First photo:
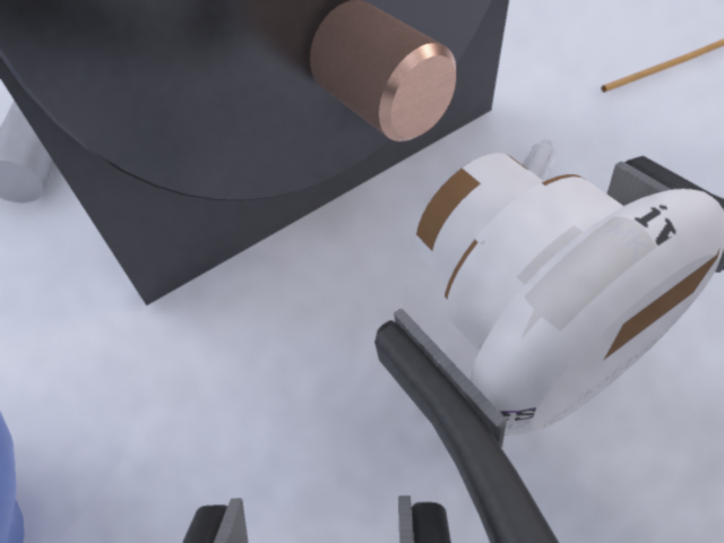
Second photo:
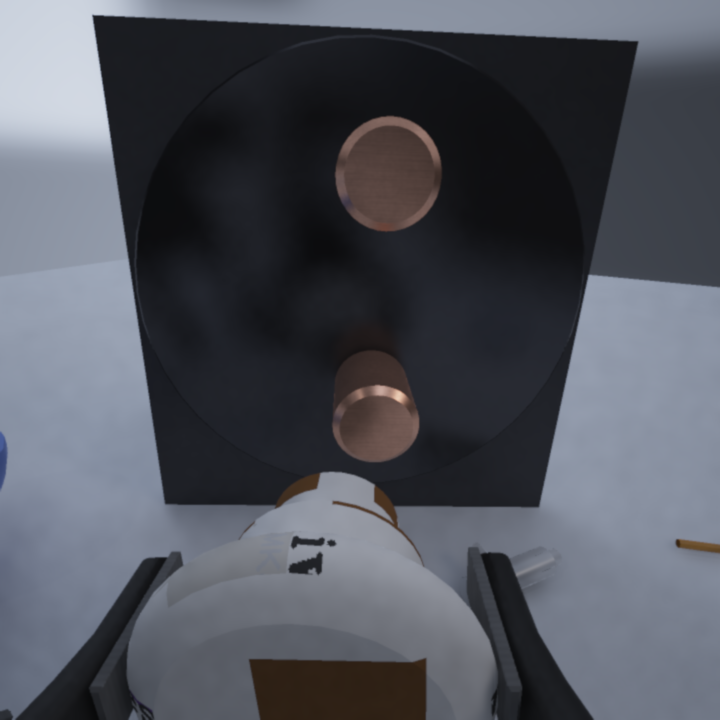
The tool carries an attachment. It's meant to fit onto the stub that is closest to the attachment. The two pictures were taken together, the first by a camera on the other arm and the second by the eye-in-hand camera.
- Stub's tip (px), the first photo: (424, 98)
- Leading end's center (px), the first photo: (467, 209)
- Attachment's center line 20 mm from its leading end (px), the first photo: (530, 266)
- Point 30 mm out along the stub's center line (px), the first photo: (517, 159)
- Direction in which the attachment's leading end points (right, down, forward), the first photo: [-0.55, -0.64, 0.54]
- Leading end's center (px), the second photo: (335, 524)
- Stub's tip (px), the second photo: (376, 428)
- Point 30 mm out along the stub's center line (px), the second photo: (384, 496)
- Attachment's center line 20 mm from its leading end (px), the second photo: (324, 596)
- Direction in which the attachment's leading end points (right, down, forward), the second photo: [0.05, -0.35, 0.93]
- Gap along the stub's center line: 27.3 mm
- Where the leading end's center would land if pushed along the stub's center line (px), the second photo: (337, 458)
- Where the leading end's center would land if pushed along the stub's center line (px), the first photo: (390, 150)

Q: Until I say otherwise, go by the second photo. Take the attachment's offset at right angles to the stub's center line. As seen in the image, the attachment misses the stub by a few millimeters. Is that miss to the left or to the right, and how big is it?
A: To the left, 11.5 mm

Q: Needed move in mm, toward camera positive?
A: 9.4 mm

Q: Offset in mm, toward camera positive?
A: -9.4 mm

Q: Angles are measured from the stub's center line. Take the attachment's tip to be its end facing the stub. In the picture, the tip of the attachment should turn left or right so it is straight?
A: left

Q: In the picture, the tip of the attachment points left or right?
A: right

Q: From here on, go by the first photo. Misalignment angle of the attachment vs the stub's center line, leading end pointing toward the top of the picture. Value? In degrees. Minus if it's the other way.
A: 3

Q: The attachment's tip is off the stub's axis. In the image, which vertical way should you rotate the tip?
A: Down
